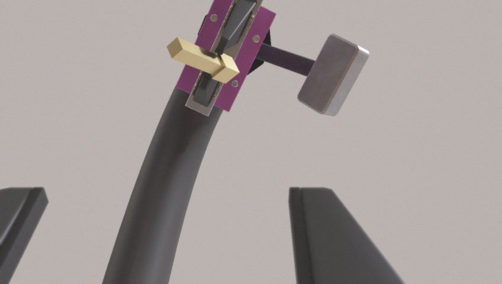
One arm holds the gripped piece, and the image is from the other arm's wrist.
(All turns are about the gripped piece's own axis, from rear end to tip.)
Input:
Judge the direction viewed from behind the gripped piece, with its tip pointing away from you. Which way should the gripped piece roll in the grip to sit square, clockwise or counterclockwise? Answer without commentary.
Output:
Clockwise

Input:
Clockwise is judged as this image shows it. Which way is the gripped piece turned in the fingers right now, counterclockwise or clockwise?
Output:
Clockwise

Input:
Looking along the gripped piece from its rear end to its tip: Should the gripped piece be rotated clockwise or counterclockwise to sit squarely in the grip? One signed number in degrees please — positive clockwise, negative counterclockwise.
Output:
27.2
